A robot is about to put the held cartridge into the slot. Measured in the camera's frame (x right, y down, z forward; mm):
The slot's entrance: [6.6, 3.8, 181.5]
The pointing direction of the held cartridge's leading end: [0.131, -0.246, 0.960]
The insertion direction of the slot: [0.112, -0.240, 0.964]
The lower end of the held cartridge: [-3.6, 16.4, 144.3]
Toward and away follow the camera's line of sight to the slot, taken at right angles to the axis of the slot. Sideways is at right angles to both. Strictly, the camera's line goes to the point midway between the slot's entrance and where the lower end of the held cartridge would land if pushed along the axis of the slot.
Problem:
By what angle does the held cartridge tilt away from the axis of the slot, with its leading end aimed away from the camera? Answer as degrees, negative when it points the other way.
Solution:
-0.7

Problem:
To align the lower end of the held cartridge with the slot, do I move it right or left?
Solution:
Right

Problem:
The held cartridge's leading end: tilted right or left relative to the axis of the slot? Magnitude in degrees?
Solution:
0.9 degrees right

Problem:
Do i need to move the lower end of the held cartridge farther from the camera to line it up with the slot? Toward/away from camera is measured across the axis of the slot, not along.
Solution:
No
